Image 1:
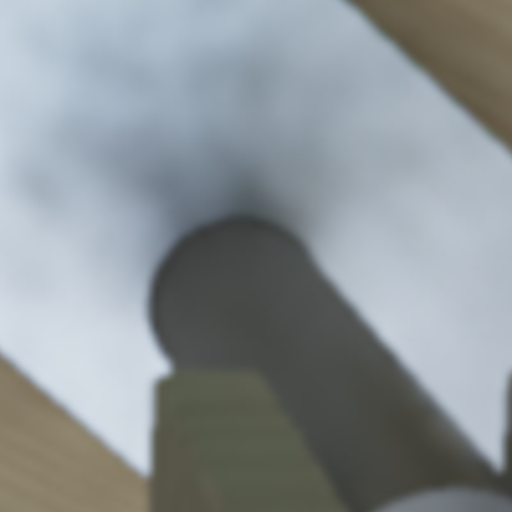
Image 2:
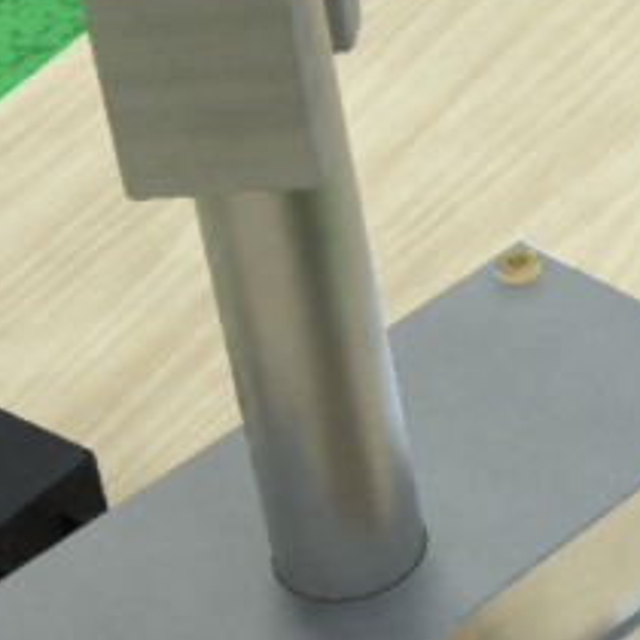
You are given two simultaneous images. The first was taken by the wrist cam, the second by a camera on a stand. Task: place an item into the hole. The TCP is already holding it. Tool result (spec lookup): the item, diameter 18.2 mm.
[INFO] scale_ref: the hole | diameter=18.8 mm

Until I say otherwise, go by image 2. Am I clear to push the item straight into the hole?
Yes. It's lined up and straight, so guide it straight in.
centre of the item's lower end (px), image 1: [236, 306]
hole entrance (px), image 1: [236, 306]
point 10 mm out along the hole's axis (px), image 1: [253, 331]
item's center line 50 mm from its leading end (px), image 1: [340, 459]
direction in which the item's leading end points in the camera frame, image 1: [-0.01, -0.25, 0.97]
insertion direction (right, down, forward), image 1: [-0.01, -0.25, 0.97]
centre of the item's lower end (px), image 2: [349, 548]
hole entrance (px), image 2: [349, 549]
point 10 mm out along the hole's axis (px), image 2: [336, 484]
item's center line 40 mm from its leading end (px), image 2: [293, 277]
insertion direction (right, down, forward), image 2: [0.10, 0.85, 0.52]
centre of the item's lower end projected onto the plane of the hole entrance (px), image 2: [349, 549]
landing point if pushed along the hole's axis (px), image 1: [236, 306]
